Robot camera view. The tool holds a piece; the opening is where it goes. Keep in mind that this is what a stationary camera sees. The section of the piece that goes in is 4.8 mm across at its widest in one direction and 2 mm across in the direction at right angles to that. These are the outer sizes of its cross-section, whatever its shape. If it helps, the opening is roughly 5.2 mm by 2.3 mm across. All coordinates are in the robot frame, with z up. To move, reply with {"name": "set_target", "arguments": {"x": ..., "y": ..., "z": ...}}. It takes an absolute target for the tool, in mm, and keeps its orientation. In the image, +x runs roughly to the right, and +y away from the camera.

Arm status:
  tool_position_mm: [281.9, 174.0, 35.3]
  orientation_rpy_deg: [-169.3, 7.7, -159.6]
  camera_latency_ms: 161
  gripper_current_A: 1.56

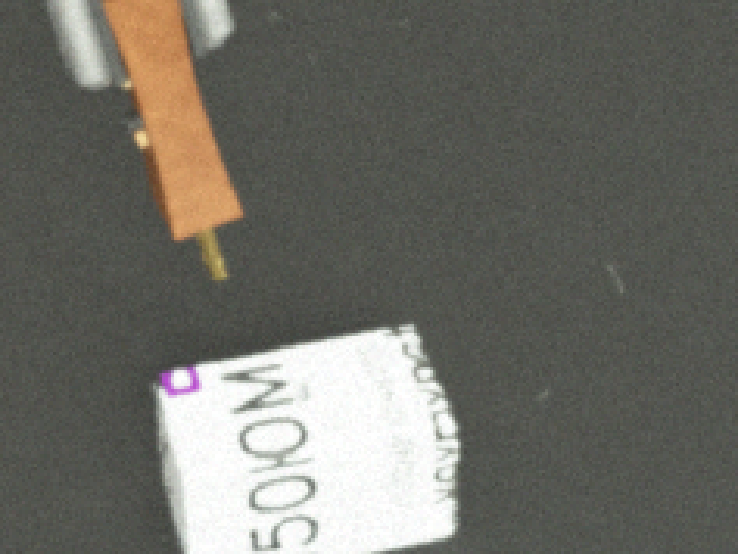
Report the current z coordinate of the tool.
35.3 mm
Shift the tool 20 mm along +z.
{"name": "set_target", "arguments": {"x": 281.9, "y": 174.0, "z": 55.3}}
